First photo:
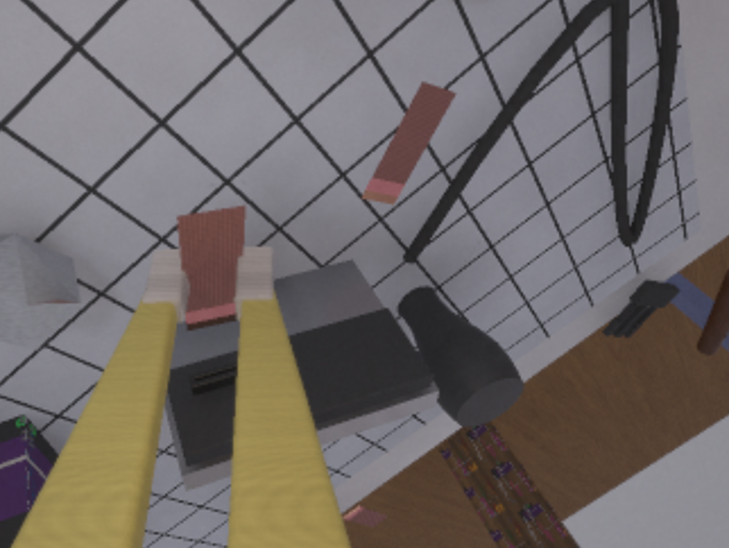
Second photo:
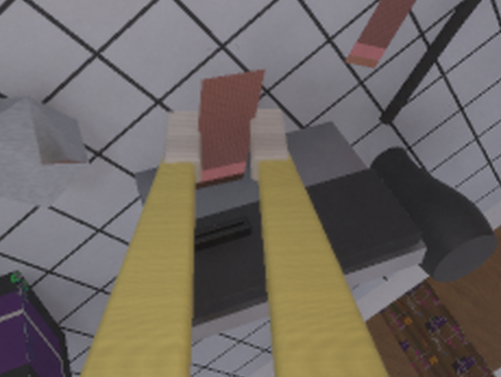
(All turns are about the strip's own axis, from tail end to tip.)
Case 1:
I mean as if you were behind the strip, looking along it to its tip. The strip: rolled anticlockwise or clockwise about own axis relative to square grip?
anticlockwise

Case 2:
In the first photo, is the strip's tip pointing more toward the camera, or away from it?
away

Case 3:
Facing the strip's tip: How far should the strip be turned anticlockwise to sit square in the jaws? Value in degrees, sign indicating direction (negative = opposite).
17

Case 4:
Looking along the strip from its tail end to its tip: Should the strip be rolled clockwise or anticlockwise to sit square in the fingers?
clockwise
